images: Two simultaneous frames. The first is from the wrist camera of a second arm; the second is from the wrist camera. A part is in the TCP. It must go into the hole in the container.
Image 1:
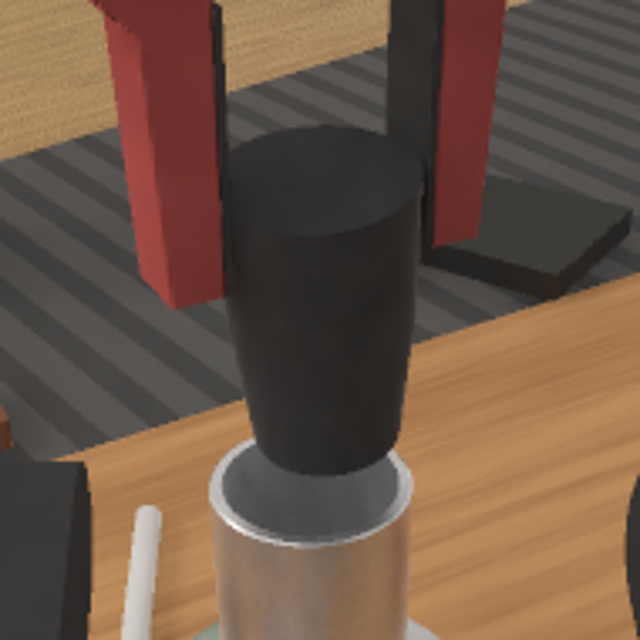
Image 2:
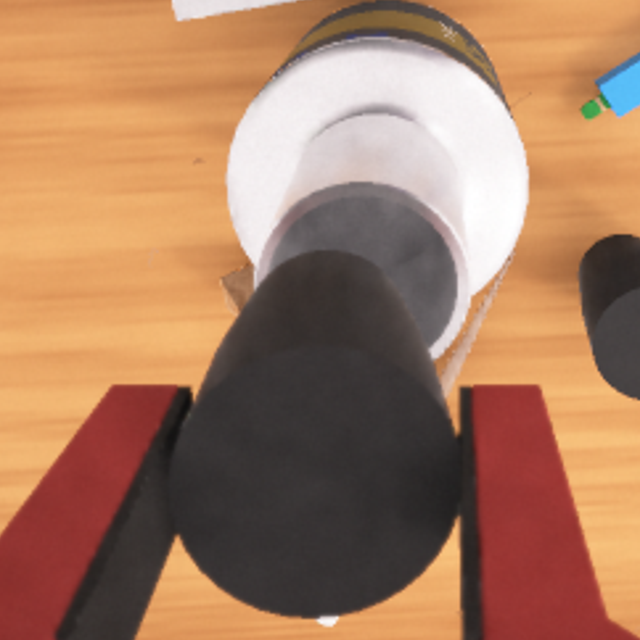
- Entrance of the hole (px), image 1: [310, 481]
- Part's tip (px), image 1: [326, 428]
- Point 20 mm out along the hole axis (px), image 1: [308, 375]
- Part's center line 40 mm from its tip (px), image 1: [315, 208]
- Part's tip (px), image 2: [326, 327]
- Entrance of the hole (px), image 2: [362, 286]
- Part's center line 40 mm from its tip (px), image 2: [319, 462]
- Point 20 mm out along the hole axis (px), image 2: [354, 345]
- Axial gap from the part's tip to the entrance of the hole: 6.6 mm
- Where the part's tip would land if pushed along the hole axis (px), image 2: [330, 309]
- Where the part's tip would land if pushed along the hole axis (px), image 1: [327, 461]
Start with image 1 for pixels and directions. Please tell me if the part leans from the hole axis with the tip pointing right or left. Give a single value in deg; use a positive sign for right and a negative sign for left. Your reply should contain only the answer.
2
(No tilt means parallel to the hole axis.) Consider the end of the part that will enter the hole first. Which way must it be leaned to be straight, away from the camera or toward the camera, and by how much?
Toward the camera, 5°
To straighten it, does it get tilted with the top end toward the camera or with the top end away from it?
Top away
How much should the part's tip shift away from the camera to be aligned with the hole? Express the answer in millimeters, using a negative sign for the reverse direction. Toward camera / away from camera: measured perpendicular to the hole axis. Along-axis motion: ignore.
-5.5
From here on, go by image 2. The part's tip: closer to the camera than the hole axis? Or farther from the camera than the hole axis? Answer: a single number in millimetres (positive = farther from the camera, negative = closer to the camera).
4.5
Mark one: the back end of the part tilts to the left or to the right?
right
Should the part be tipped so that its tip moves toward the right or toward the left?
Its tip should move toward the right.
